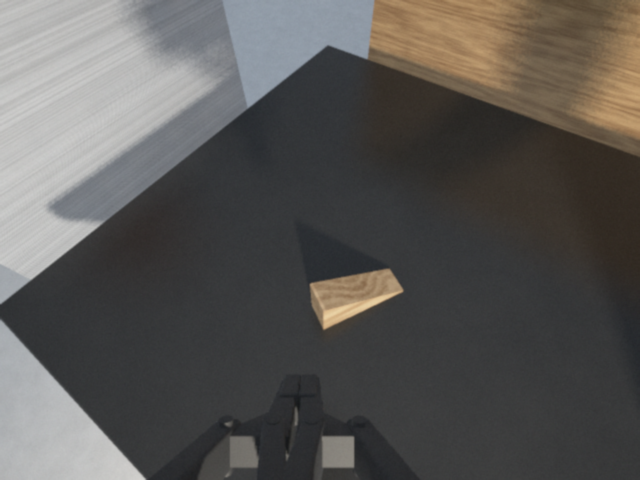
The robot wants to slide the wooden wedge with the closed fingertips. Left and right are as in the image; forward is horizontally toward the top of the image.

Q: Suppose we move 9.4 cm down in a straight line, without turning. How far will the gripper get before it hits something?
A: All the way
